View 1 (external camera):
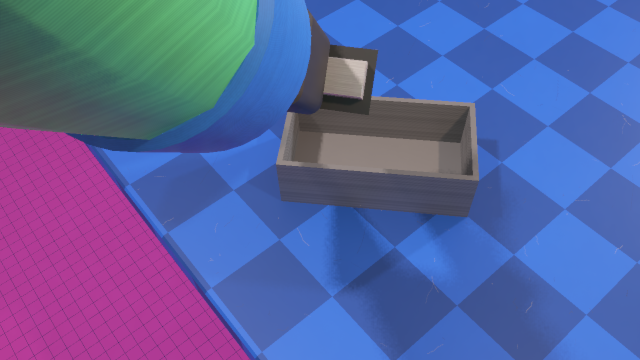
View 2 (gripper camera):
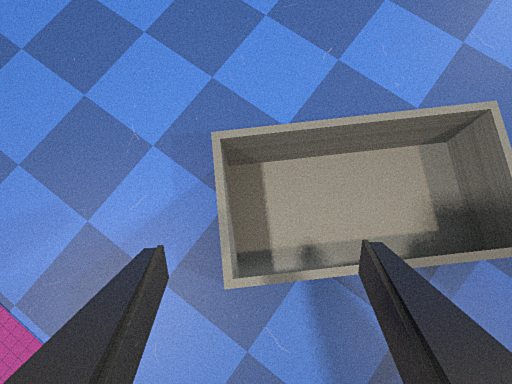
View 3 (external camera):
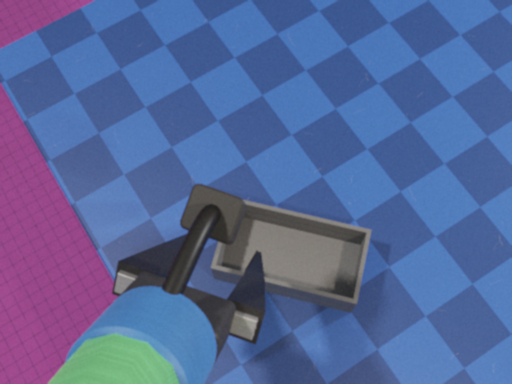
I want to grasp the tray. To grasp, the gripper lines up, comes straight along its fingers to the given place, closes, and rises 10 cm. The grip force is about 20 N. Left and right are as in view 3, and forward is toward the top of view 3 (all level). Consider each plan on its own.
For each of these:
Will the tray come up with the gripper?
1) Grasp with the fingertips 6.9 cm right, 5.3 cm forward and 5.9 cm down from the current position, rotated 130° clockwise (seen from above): No.
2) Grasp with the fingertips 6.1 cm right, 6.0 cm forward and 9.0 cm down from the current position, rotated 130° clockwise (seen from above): No.
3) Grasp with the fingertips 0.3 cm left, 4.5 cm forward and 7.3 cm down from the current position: Yes.
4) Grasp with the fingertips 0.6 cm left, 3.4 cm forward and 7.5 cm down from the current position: Yes.
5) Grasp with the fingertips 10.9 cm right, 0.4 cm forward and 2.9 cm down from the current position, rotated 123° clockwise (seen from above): No.
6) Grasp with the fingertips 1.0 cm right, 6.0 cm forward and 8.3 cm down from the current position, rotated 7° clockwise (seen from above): Yes.
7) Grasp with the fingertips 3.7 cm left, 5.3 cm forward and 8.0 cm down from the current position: No.
